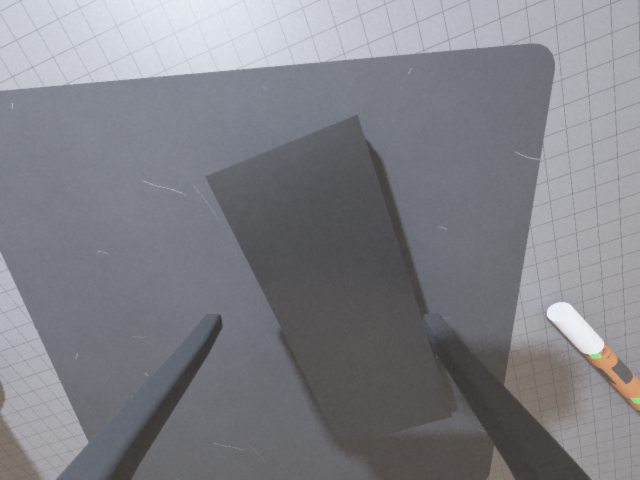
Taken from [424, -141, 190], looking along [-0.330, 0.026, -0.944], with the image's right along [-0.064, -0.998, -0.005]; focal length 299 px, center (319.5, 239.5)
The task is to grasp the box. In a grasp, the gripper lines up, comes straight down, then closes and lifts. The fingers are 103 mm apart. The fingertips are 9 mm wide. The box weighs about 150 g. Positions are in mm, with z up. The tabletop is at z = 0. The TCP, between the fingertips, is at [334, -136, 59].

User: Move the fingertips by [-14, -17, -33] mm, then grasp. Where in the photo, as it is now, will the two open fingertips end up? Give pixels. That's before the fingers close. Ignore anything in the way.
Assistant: [268, 307] and [431, 307]

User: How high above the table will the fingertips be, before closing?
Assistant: 26 mm

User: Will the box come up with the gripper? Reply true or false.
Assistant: true

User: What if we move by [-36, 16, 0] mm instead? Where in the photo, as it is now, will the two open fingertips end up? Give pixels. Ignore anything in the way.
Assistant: [205, 378] and [390, 378]

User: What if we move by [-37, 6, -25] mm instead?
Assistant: [234, 348] and [396, 348]
